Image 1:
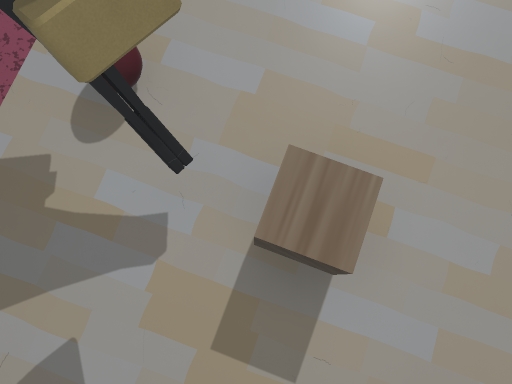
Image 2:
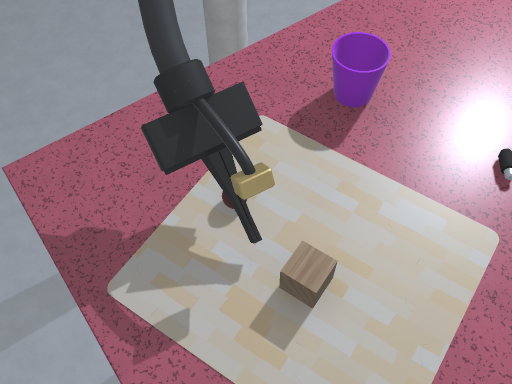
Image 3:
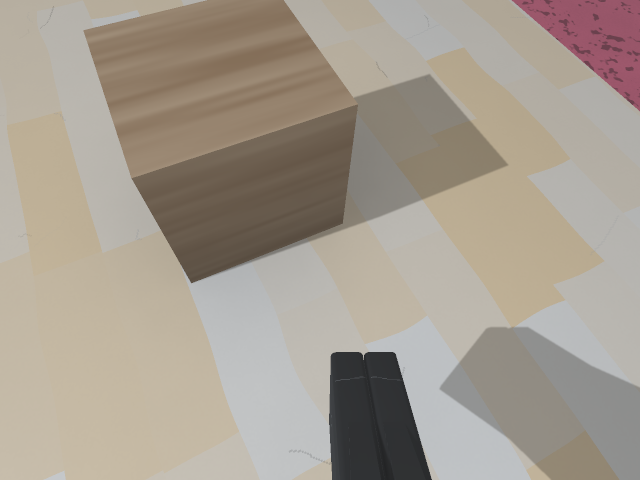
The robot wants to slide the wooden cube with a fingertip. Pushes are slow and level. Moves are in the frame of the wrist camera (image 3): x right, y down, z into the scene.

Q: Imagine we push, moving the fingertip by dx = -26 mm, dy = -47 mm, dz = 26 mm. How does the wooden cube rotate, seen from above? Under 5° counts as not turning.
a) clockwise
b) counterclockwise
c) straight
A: c

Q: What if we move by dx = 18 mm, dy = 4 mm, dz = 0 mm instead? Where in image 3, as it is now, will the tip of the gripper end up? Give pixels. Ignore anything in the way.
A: (454, 407)

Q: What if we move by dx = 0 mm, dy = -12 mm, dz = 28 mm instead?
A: (350, 303)

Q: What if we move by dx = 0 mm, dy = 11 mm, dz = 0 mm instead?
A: (361, 444)

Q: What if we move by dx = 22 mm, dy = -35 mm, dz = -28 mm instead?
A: (552, 189)

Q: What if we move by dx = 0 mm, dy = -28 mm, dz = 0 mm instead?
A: (361, 239)

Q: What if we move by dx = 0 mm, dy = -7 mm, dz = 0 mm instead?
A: (361, 348)
